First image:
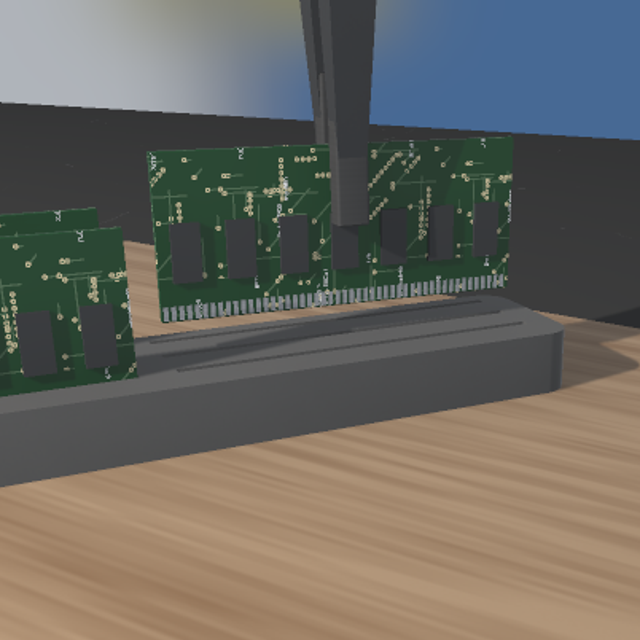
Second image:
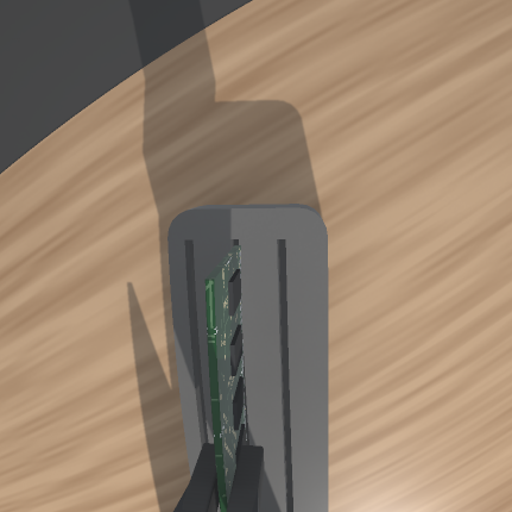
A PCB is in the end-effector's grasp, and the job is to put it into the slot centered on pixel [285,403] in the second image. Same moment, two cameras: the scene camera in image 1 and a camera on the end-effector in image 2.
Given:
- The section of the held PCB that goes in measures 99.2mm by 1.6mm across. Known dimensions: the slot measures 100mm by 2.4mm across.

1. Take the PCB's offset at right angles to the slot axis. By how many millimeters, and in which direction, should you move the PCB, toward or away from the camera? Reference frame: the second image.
1.9 mm toward the camera

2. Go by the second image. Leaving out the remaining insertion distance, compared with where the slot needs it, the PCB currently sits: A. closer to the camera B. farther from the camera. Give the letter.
B

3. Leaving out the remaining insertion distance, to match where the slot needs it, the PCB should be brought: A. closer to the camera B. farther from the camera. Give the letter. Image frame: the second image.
A

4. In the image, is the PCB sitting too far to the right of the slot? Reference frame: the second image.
No

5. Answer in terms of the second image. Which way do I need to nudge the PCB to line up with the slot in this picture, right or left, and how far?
Right, 11.9 mm
